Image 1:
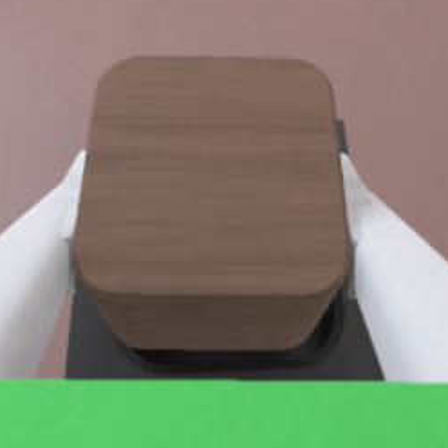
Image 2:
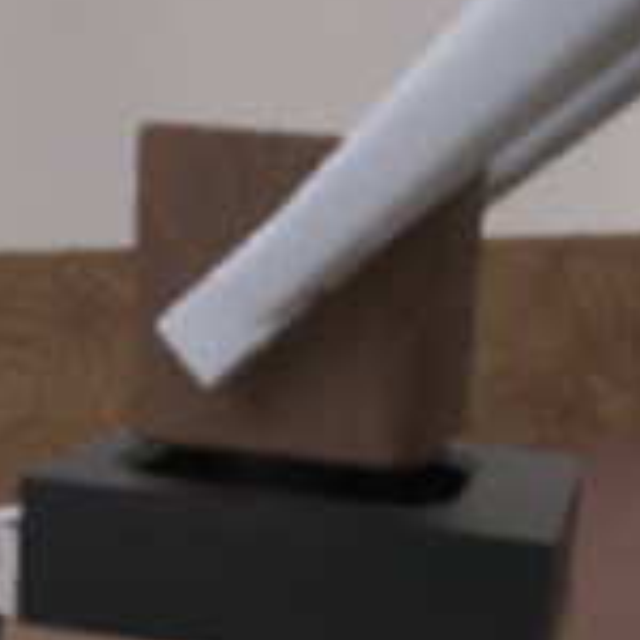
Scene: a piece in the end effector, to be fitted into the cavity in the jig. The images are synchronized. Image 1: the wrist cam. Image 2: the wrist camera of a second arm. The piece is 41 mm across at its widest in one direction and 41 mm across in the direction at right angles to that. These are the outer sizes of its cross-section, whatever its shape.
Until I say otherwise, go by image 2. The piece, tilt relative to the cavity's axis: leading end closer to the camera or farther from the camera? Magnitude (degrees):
0°

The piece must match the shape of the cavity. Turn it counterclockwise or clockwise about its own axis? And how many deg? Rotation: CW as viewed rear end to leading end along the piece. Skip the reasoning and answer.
counterclockwise, 2°

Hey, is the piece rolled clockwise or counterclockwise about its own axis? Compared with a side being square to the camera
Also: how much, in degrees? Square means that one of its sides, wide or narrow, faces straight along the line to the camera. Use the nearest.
clockwise, 15°

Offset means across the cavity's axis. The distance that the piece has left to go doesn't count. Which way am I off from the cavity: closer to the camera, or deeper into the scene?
Closer to the camera.

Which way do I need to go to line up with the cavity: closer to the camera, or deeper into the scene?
Deeper into the scene.

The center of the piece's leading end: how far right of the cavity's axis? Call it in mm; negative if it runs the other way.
-0.6

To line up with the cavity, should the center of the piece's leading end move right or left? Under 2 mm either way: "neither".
neither
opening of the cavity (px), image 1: [226, 246]
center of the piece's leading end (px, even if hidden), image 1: [213, 241]
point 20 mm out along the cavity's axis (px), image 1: [229, 217]
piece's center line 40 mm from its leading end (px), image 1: [213, 162]
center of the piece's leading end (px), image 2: [305, 432]
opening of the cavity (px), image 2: [307, 459]
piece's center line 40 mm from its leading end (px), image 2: [322, 137]
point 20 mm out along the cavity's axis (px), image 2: [319, 318]
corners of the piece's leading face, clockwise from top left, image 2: [118, 439], [214, 398], [467, 425], [416, 473]
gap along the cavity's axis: 4.4 mm
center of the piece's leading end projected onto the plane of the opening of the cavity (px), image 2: [302, 463]
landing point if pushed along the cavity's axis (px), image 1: [213, 247]
